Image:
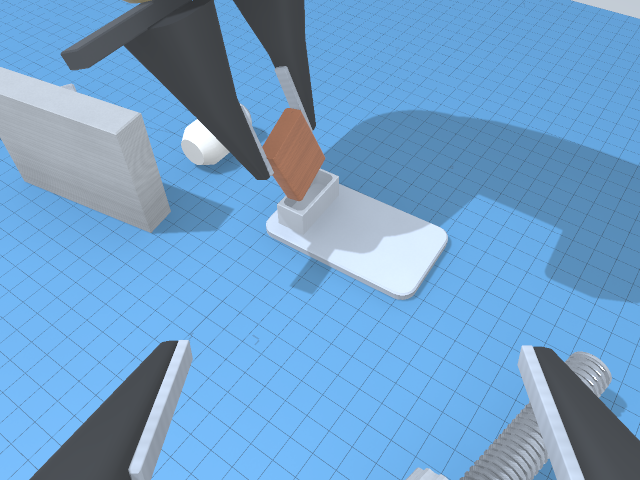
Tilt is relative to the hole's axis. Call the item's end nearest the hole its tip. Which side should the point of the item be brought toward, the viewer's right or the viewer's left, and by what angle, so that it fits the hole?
The viewer's left, 18.0°
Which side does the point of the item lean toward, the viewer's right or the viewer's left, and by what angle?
The viewer's right, 18.0°
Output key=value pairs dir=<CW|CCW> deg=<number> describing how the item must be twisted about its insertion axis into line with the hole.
dir=CW deg=3.1
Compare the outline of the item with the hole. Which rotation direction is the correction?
Clockwise
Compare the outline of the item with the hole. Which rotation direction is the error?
Counterclockwise
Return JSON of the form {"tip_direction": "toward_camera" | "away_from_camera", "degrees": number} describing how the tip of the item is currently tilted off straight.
{"tip_direction": "away_from_camera", "degrees": 11.1}
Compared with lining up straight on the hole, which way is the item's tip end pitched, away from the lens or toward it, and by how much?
Away from the lens, 11.1°
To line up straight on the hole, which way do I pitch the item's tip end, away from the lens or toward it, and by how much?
Toward the lens, 11.1°
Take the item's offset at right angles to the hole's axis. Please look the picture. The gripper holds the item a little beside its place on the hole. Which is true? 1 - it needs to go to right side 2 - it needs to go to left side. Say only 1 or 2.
1
